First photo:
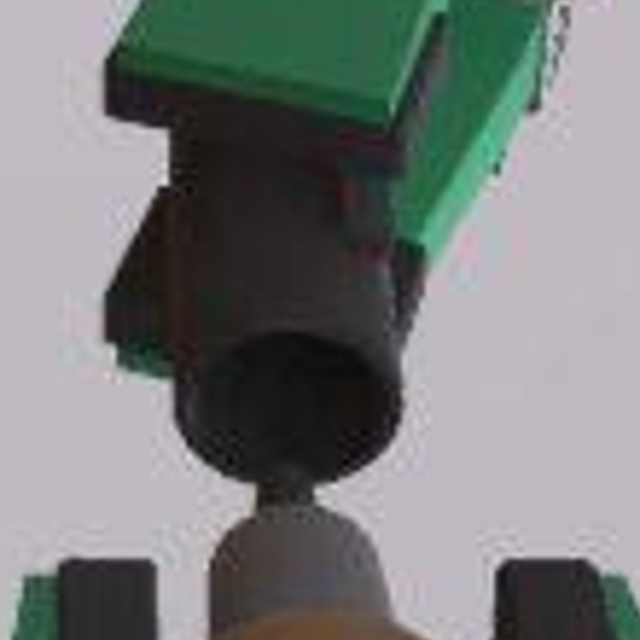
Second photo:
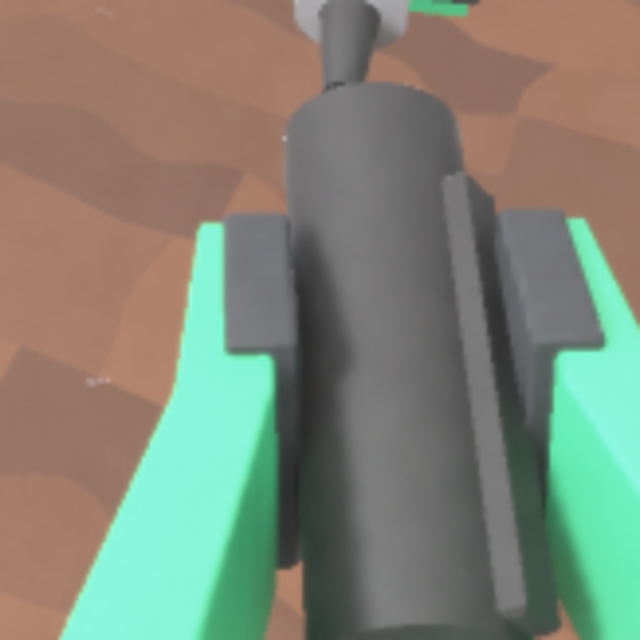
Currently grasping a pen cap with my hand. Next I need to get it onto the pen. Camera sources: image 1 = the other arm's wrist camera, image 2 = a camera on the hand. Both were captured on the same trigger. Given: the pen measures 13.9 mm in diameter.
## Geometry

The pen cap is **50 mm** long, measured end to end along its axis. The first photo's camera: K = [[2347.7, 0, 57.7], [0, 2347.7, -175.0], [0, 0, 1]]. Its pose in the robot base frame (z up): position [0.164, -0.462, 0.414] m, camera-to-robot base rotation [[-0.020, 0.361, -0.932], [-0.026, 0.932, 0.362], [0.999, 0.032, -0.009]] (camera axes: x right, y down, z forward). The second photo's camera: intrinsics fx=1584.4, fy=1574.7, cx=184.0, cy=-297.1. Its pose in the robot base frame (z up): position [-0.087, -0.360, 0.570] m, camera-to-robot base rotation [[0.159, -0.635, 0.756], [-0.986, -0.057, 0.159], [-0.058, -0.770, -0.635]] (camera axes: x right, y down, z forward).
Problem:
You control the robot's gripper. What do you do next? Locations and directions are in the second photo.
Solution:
Swing the pen cap's back end 8 degrees to the left, pivoting on its leading end. Move the pen cap 3 mm to the left and 1 mm away from the viewer. Then guide it straight on.
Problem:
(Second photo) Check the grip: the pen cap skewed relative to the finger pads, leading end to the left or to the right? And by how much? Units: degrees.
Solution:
right, 1 degree
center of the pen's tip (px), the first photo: (282, 484)
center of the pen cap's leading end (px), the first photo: (288, 407)
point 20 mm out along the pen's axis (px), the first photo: (263, 335)
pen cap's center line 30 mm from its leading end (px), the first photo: (270, 166)
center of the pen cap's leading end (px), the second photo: (371, 133)
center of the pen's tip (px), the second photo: (342, 94)
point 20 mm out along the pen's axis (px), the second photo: (324, 265)
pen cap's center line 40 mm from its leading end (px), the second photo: (408, 535)
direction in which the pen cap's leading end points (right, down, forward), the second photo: [0.01, -0.63, 0.78]
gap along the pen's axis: 5 mm
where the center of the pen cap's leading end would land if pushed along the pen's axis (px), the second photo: (374, 93)
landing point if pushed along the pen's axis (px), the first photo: (294, 447)
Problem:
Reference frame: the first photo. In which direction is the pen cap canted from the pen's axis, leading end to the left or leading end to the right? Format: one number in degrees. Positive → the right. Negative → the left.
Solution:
-2
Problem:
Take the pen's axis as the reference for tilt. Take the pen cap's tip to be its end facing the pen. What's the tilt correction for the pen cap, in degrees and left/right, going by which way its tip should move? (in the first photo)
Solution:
2° right
